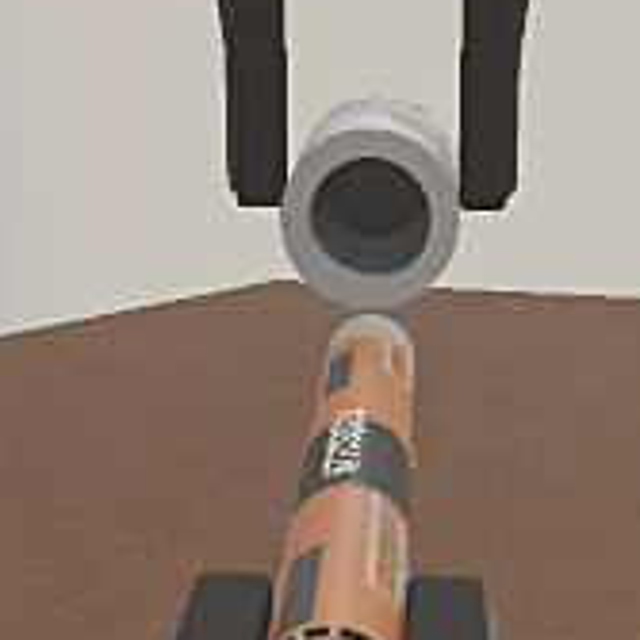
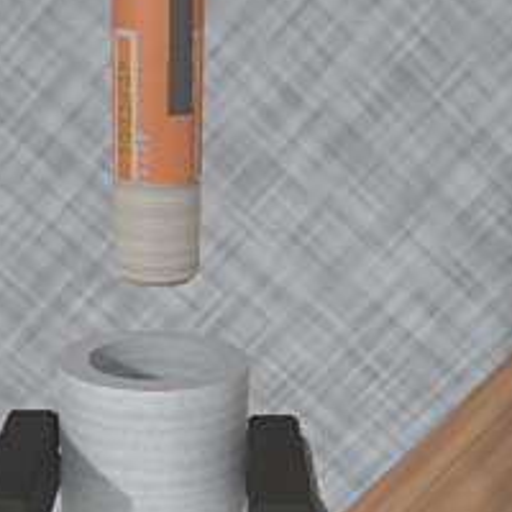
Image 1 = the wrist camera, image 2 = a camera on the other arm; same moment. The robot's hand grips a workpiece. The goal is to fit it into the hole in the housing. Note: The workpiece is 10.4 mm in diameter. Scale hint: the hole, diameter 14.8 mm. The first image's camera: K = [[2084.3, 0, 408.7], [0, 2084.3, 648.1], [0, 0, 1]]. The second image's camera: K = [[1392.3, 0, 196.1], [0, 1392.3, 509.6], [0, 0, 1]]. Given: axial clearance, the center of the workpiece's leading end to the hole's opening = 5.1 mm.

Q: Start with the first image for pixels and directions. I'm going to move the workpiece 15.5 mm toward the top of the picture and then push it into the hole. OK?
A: Yes. It's already straight, so go ahead.
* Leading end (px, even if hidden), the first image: [370, 355]
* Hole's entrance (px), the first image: [369, 219]
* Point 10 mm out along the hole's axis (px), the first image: [367, 232]
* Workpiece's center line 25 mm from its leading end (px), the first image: [364, 404]
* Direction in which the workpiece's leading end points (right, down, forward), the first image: [0.01, -0.34, 0.94]
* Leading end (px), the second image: [156, 277]
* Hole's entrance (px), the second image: [153, 358]
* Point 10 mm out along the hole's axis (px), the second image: [154, 271]
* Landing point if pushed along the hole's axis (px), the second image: [156, 318]
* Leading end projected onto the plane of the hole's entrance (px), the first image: [371, 347]
